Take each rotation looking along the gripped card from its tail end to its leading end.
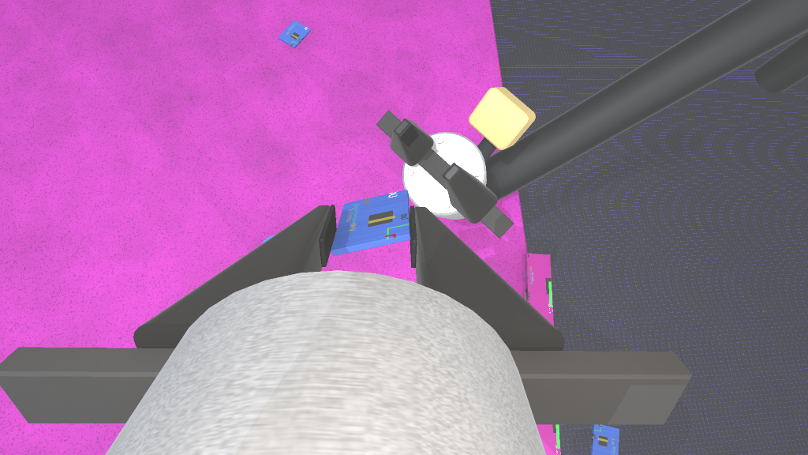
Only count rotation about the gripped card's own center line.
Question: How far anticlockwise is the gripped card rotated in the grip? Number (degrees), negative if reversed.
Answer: +15
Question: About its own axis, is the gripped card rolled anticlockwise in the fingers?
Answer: yes
